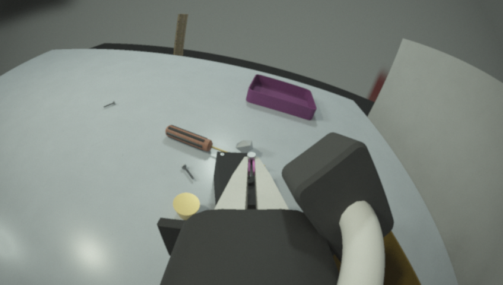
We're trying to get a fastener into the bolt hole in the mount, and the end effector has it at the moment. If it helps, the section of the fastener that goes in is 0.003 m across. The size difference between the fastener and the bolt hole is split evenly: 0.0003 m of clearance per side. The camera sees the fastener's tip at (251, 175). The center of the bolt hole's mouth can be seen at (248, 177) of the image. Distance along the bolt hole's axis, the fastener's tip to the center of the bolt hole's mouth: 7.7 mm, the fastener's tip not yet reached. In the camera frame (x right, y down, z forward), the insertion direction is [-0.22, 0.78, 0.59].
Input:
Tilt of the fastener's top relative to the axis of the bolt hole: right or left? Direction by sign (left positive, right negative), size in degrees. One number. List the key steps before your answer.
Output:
Tip at (251, 175)
20 mm back along its center line: (251, 159)
If it were straight, that would be at (256, 160)
The difference has a component of 5.1 px left
At about 1.14 px/mm, that's 5.1 / 1.14 = 4.5 mm
Its top leans asin(4.5 / 20) = 13° that way, so its tip points right
Answer: 13
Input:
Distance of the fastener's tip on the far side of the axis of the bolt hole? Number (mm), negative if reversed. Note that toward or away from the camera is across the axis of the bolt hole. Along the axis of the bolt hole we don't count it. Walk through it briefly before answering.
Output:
Tip at (251, 175), bolt hole at (248, 177)
Gap along the axis ≈ 7.7 mm
Pushed straight in, it lands at (249, 180)
Its miss has a component of 2.4 px toward the camera
Scale that way ≈ 0.74 px/mm
Offset = 2.4 / 0.74 = 3.2 mm
Answer: -3.2
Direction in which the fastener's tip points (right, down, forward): [0.00, 0.81, 0.58]
